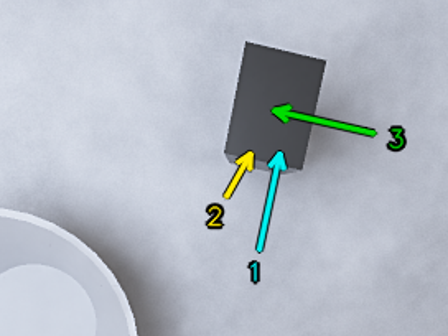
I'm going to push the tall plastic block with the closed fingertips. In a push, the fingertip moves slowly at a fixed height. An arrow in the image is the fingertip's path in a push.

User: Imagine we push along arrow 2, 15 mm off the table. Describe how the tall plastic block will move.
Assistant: It slides along with almost no turn.
